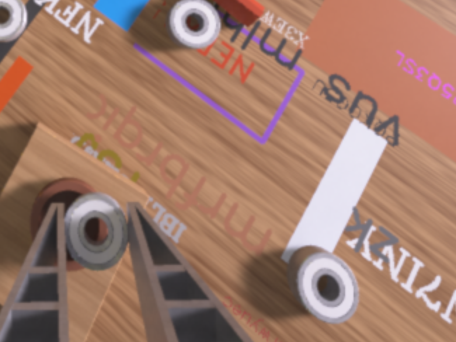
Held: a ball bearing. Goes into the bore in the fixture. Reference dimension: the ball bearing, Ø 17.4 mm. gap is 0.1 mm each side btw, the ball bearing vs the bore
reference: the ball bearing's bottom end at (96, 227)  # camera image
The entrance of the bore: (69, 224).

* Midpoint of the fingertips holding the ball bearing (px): (95, 223)
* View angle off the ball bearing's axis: 7 degrees
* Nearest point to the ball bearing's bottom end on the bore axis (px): (69, 228)
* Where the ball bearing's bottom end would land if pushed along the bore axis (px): (95, 224)

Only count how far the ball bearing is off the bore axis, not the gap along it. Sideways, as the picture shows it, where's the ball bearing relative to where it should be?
Too far right

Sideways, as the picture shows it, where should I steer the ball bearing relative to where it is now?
Further left

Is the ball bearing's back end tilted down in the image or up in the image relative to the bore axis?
Up

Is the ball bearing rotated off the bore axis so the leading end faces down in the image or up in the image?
Down
